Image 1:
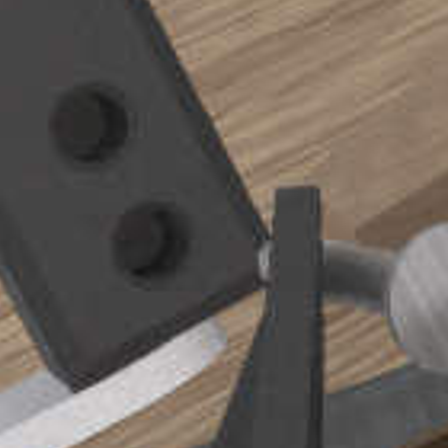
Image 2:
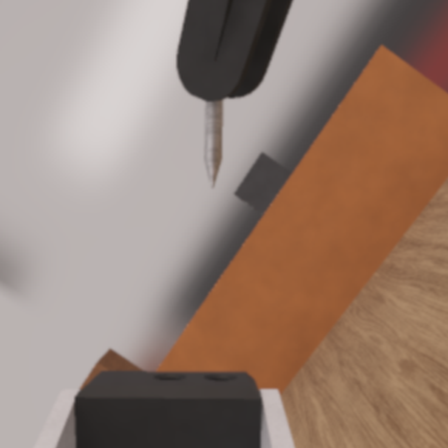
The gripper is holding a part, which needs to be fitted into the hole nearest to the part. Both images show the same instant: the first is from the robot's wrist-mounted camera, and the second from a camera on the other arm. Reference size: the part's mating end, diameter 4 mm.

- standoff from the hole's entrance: 43.0 mm
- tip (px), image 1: (262, 256)
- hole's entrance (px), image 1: (155, 245)
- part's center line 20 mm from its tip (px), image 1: (350, 275)
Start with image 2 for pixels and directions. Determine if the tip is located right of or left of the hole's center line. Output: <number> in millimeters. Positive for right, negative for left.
-2.2
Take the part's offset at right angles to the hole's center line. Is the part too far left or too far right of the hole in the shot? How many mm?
Left, 2.2 mm
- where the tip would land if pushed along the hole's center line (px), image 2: (211, 376)
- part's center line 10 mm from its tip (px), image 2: (213, 141)
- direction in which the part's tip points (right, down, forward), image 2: [-0.02, 0.99, 0.10]
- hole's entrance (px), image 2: (220, 377)
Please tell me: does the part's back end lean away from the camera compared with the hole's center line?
yes
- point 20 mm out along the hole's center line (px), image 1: (200, 263)
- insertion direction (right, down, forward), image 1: [-0.25, -0.02, 0.97]
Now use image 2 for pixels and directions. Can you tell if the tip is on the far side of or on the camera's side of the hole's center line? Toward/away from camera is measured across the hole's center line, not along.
far side
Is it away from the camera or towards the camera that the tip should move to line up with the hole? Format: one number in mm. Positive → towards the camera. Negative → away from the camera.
1.0
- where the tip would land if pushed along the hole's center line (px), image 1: (154, 217)
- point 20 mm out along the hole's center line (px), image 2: (221, 291)
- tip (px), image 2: (212, 187)
